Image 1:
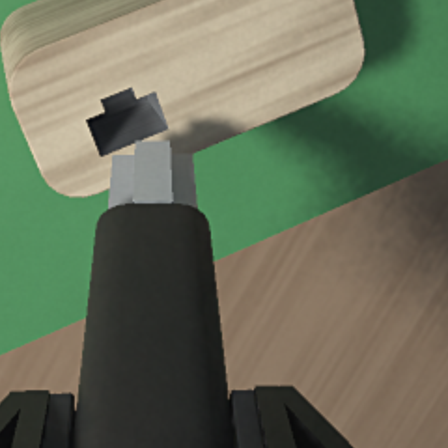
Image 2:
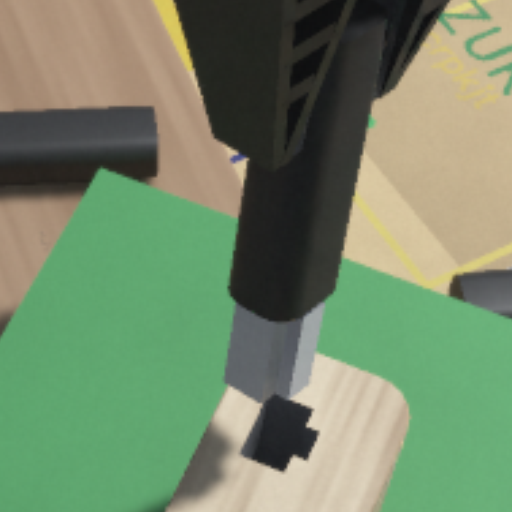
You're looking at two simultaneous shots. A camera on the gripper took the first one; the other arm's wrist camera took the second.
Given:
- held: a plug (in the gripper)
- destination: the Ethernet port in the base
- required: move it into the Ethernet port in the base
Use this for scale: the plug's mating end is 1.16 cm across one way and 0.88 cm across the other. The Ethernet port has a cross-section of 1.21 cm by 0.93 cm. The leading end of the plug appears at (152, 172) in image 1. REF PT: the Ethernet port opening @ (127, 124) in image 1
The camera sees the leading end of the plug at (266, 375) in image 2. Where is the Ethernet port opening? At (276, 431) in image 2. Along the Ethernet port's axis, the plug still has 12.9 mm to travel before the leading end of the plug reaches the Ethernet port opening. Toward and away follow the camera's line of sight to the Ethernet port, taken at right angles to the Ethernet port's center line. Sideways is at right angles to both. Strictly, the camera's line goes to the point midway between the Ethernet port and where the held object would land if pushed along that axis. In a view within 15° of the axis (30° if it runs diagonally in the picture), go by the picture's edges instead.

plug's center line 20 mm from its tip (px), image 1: (152, 263)
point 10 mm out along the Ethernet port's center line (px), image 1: (141, 147)
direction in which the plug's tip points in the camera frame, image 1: [0.00, -0.44, 0.90]
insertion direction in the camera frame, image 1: [-0.23, -0.28, 0.93]
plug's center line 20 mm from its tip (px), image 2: (286, 260)
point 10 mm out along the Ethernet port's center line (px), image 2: (285, 394)
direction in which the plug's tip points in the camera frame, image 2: [-0.05, 0.75, 0.65]
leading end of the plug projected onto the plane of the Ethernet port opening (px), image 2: (256, 424)
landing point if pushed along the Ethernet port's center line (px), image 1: (134, 140)
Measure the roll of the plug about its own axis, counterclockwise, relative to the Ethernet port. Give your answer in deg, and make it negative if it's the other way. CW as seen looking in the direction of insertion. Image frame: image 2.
-17
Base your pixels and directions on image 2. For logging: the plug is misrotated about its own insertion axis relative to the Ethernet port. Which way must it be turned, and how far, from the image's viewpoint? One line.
counterclockwise 17 degrees
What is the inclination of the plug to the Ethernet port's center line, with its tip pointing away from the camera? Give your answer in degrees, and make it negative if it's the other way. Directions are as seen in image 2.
-16
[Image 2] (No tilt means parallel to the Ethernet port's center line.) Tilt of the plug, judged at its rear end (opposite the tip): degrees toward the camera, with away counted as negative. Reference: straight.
-16°
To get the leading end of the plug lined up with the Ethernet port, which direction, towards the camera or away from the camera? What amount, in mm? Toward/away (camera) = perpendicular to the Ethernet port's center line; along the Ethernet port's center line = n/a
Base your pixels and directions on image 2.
0.5 mm towards
